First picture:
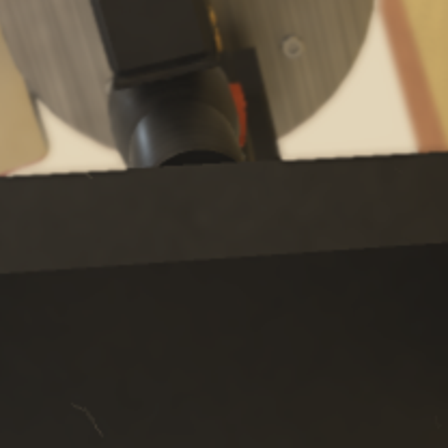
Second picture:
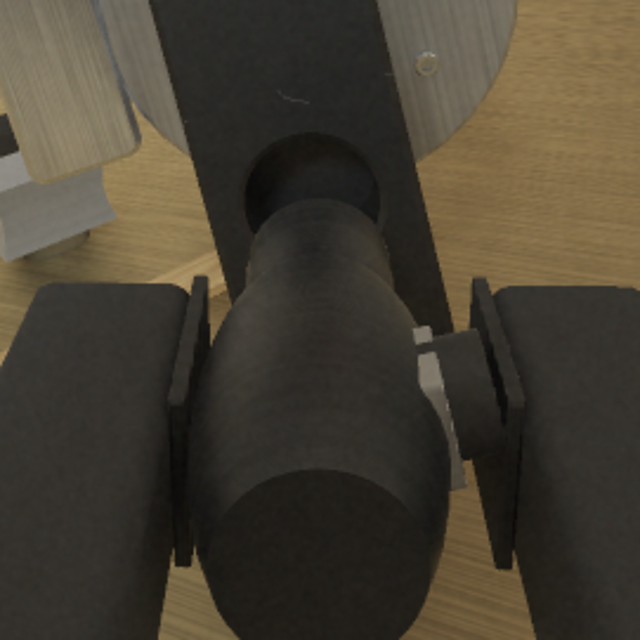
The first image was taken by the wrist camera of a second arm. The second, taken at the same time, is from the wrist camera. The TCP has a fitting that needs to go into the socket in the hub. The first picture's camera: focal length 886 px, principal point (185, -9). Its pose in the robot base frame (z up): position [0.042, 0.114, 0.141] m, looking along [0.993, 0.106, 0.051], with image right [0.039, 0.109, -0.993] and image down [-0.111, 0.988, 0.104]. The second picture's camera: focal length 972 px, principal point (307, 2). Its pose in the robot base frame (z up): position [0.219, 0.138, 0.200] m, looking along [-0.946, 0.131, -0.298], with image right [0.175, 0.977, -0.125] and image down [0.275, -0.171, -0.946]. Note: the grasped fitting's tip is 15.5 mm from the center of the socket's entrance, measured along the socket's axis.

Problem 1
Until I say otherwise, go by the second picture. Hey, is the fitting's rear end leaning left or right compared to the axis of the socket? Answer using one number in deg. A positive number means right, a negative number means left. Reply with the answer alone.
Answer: 0
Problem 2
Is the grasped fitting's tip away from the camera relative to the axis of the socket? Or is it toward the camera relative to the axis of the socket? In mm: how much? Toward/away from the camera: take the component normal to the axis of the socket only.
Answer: toward, 0.2 mm
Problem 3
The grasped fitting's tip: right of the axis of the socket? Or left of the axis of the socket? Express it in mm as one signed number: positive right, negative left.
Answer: 0.9
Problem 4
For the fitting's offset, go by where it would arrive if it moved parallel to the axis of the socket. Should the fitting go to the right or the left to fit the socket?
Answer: It should go to the left.
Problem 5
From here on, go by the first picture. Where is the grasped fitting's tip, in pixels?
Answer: (197, 202)
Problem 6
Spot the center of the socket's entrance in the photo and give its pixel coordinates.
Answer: (219, 275)
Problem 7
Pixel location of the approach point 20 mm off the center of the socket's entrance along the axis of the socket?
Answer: (191, 176)
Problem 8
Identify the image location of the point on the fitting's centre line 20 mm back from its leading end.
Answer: (176, 129)
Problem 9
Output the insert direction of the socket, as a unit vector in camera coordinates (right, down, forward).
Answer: [0.12, 0.26, -0.96]
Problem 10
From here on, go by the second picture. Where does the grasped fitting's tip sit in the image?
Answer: (319, 262)
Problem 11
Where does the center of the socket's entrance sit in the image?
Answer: (312, 204)
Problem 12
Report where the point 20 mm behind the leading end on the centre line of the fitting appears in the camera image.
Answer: (319, 372)
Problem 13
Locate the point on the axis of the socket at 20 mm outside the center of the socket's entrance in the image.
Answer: (309, 283)
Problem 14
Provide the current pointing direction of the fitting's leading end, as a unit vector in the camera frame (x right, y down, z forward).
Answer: [0.01, -0.16, 0.99]
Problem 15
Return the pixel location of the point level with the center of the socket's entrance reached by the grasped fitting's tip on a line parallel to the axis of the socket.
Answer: (319, 203)
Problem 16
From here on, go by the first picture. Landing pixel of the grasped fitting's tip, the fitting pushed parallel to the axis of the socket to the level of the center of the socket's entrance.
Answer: (220, 284)
